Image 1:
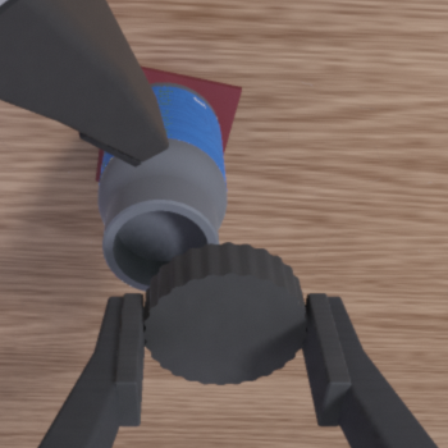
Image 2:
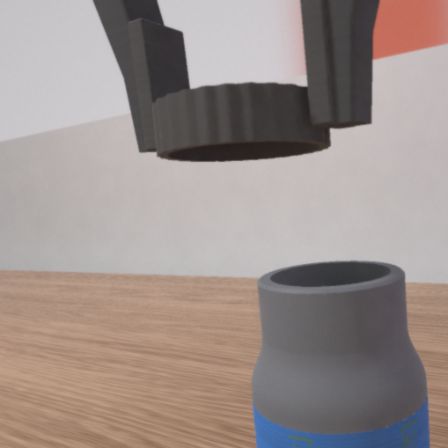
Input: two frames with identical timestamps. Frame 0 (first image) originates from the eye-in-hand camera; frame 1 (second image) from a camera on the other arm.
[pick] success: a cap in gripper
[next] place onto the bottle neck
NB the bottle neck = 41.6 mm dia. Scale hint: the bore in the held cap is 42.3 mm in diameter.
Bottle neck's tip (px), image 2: (329, 273)
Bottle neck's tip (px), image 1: (160, 251)
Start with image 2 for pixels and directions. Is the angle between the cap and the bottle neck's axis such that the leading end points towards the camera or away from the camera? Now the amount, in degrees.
1.9° towards
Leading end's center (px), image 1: (223, 303)
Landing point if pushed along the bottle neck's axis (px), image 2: (257, 277)
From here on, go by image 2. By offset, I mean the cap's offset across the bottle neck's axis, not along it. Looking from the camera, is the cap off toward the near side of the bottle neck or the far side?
Far side
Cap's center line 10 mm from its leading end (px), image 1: (224, 327)
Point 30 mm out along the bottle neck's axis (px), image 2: (322, 166)
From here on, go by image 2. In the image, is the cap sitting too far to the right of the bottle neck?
No
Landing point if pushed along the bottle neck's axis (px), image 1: (217, 234)
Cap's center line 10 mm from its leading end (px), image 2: (242, 115)
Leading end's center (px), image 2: (245, 152)
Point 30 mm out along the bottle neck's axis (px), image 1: (159, 309)
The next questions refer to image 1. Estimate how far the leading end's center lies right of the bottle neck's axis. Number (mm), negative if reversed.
20
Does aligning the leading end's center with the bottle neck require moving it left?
Yes
